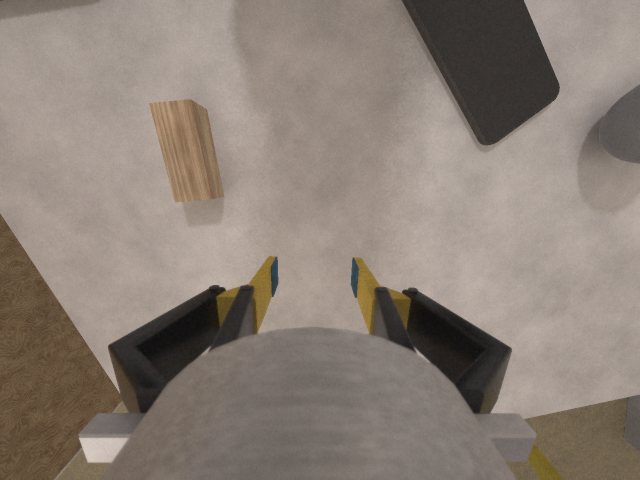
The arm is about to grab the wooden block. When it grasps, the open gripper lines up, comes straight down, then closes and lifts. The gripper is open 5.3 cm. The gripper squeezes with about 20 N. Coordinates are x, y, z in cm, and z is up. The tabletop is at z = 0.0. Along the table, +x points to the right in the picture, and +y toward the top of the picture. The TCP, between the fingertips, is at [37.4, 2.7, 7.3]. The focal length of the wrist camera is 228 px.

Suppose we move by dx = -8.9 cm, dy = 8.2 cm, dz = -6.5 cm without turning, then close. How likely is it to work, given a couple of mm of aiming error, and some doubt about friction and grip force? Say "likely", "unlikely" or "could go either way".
unlikely

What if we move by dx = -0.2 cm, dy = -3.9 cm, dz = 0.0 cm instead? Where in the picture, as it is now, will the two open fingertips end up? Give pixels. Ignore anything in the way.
[278, 317] and [347, 318]

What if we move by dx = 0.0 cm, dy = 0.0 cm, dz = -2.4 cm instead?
[282, 258] and [347, 259]
